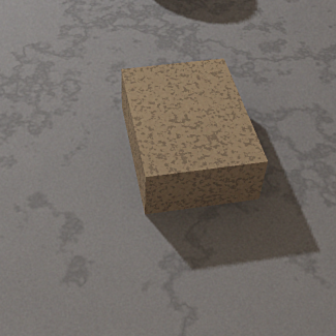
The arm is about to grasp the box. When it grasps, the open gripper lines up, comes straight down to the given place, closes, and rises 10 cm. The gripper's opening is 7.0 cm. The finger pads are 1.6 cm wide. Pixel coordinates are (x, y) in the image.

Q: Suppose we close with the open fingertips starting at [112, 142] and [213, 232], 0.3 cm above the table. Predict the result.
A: It slips out as the fingers close.
